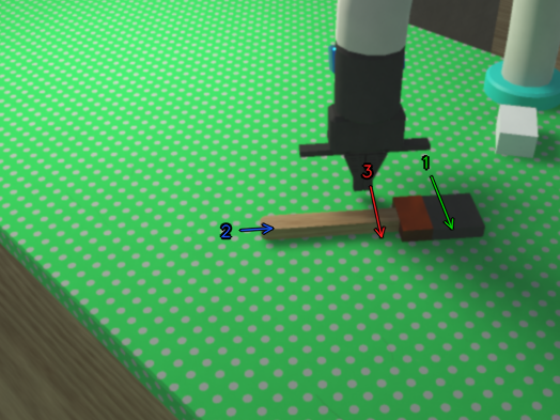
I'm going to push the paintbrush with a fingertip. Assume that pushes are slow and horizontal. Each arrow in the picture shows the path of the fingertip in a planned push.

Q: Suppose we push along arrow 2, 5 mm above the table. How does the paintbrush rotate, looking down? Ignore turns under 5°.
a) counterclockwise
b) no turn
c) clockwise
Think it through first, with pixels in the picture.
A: The push goes from [240, 230] to [271, 228].
In the picture, it goes mostly right.
The center of mass is at [392, 219].
The push's line passes through the center of mass.
Pushing right, through the center of mass, slides it with almost no turn.
Answer: b
